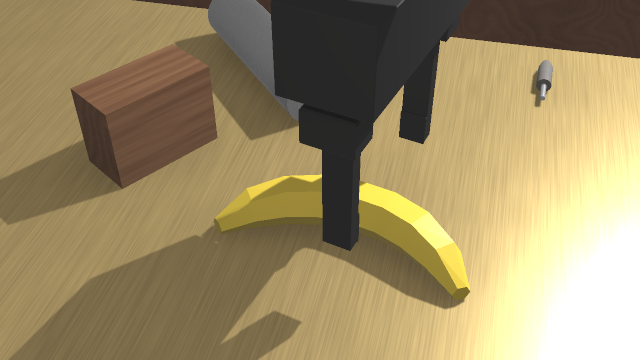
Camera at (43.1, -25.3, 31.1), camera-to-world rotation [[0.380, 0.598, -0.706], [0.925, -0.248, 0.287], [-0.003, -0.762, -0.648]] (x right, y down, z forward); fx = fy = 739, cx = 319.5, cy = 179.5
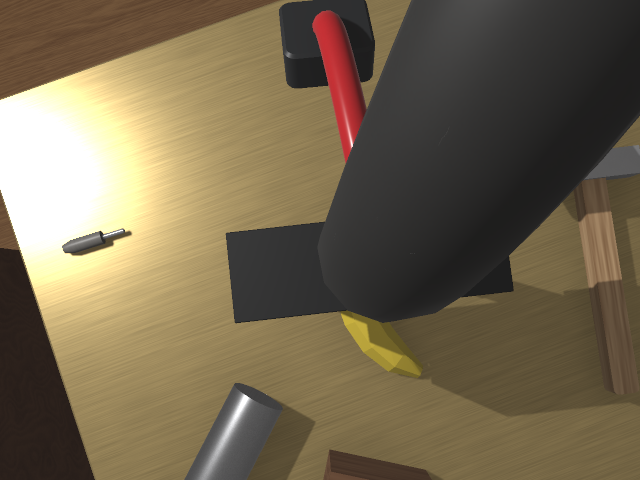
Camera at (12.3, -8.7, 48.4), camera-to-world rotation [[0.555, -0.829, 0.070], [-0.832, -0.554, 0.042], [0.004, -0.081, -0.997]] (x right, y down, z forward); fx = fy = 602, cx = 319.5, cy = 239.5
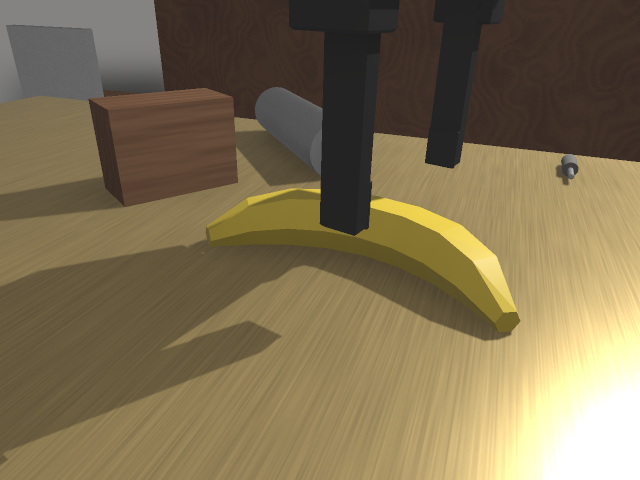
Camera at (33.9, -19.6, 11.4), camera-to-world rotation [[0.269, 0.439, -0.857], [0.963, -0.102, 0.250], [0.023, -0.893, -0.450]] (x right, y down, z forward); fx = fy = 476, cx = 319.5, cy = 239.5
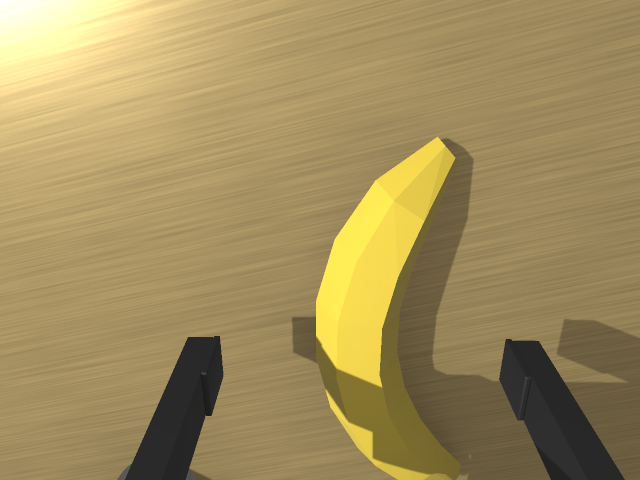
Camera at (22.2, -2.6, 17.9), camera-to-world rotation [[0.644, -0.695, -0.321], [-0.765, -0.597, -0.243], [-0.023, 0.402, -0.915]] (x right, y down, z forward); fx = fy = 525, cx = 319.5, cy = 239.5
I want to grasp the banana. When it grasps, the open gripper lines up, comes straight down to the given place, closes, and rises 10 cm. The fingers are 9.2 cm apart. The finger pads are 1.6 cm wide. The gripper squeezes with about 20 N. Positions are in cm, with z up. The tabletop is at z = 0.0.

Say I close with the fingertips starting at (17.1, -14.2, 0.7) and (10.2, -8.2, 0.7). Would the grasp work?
Yes
